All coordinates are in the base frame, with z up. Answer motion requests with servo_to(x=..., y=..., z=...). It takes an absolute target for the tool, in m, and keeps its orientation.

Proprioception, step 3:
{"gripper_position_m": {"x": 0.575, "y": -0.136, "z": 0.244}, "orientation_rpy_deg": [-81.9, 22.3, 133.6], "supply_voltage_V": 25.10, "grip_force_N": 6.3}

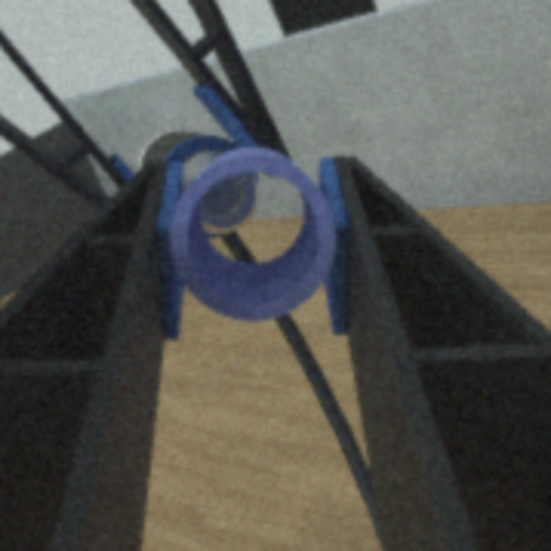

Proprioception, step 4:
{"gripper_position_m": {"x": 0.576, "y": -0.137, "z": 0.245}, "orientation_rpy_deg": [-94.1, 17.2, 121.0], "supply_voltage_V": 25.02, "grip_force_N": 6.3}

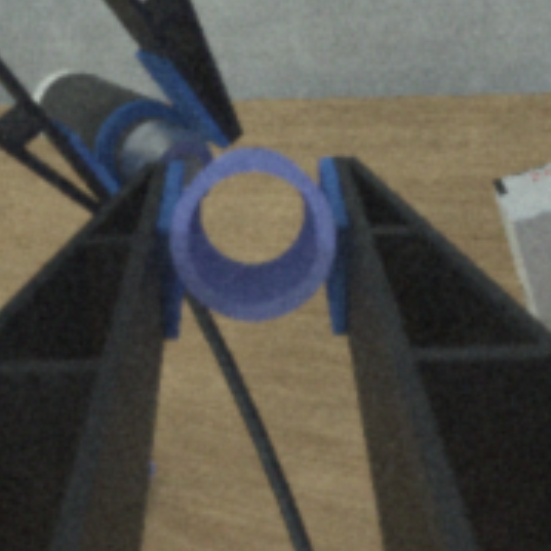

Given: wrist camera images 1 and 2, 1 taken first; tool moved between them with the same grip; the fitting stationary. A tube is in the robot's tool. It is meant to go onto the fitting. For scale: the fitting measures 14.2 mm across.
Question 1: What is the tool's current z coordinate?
0.245

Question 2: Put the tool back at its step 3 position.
servo_to(x=0.575, y=-0.136, z=0.244)

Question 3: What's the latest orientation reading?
[-94.1, 17.2, 121.0]

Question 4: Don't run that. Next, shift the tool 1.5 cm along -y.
servo_to(x=0.576, y=-0.152, z=0.245)
